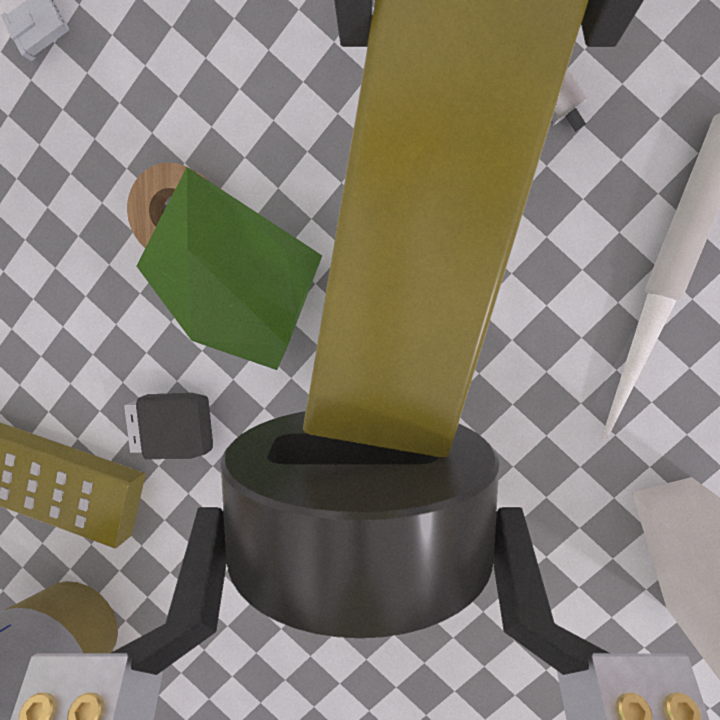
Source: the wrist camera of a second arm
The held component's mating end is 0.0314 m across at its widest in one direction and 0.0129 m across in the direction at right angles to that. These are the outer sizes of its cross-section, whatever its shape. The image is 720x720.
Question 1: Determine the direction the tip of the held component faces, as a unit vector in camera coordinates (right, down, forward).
[-0.19, 0.91, 0.38]
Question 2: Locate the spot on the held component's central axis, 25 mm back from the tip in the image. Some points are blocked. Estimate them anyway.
(401, 324)
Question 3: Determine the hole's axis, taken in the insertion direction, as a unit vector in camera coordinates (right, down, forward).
[0.00, 0.98, 0.21]
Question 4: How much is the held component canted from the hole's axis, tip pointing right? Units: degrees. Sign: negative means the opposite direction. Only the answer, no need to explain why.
-11
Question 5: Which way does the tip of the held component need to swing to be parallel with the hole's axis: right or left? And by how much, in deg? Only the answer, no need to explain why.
11° right
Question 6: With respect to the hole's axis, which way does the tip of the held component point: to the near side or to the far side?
far side
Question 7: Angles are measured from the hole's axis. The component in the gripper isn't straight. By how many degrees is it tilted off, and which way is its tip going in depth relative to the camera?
10°, tip away from the camera
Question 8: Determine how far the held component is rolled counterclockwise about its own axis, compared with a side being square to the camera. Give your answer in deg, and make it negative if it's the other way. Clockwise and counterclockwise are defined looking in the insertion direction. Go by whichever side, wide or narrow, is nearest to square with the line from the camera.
+7
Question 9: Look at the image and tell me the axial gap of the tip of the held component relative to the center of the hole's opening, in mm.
4.0
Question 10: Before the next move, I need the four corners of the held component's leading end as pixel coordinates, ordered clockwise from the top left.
(308, 404), (441, 428), (450, 459), (301, 433)
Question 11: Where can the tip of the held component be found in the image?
(376, 430)
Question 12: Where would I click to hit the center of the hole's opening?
(353, 447)
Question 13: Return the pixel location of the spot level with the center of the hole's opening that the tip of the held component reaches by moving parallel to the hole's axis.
(375, 447)
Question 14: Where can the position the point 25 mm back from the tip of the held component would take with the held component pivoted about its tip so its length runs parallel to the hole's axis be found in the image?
(376, 317)
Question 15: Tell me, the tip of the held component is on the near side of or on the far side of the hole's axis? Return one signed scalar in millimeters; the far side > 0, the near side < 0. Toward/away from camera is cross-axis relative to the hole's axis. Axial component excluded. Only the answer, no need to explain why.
-0.1
